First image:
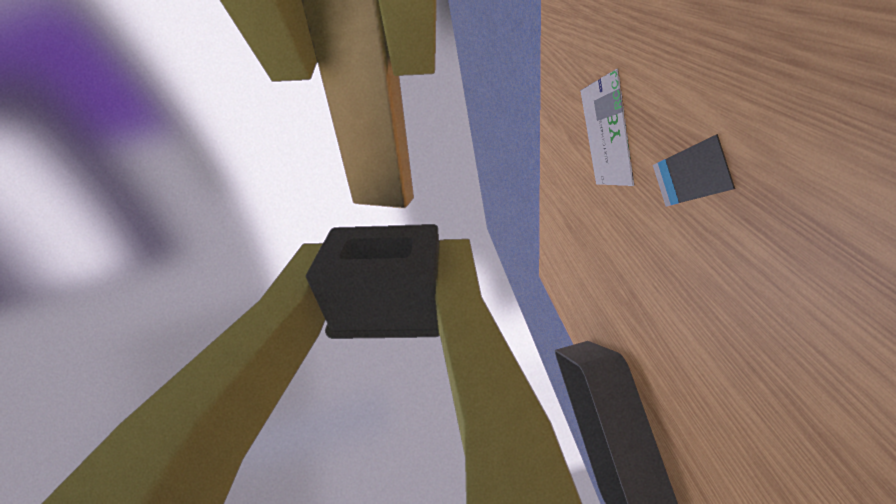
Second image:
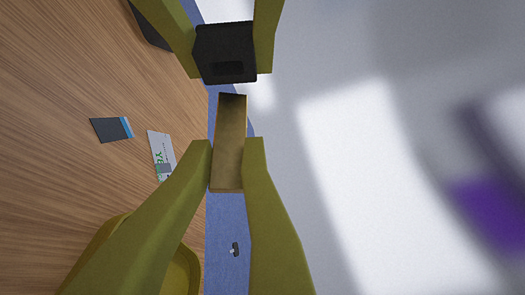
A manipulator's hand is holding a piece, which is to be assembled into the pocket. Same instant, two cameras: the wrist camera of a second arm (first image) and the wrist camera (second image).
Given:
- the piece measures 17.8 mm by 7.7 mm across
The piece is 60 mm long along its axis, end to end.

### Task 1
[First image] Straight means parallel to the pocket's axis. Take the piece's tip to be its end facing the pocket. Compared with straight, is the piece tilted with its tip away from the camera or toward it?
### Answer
It's tilted with its tip toward the camera.

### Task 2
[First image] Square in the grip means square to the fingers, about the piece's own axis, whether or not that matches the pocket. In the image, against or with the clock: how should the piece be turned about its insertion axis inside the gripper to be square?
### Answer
against the clock

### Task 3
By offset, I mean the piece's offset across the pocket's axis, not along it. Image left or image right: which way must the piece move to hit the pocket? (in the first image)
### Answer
Image left

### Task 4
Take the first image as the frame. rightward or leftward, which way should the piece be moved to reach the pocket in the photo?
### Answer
leftward

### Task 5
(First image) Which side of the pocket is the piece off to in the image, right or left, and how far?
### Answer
Right, 4.7 mm

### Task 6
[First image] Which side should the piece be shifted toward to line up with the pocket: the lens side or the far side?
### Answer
the lens side

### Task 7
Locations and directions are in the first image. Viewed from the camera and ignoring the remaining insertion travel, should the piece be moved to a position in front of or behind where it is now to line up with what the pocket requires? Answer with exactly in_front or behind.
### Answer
in_front

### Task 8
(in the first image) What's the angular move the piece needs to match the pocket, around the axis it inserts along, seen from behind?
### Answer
14 degrees counterclockwise

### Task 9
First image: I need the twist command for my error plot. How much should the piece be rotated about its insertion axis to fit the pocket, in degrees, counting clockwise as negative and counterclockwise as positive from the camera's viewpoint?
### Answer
14°

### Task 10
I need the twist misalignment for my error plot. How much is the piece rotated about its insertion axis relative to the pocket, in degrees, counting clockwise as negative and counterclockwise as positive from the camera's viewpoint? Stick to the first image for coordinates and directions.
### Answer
-14°
